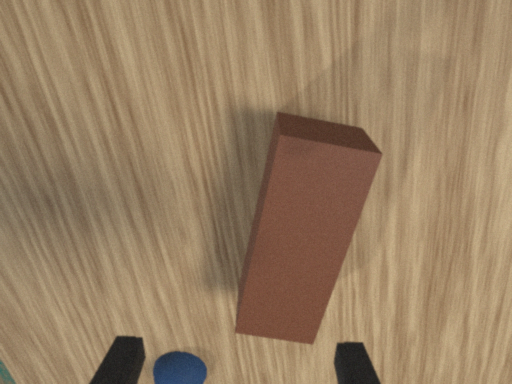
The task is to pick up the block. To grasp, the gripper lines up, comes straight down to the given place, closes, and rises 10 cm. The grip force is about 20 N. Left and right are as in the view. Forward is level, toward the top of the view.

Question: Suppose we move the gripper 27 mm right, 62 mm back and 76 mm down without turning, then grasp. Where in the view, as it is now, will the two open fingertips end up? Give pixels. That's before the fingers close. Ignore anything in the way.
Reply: (240, 316) and (349, 319)

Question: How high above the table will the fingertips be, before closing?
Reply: 14 mm

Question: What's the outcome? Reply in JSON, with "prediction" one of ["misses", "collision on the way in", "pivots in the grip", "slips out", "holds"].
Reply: {"prediction": "slips out"}

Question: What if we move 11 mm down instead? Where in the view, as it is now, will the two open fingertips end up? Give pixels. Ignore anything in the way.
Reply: (153, 322) and (330, 327)

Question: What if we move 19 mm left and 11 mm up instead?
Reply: (74, 374) and (279, 380)

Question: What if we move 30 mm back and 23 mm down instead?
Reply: (168, 353) and (318, 357)

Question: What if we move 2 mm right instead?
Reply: (151, 346) and (341, 351)

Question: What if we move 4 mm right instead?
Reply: (157, 346) and (347, 351)

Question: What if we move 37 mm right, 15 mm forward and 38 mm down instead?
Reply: (258, 245) and (415, 249)
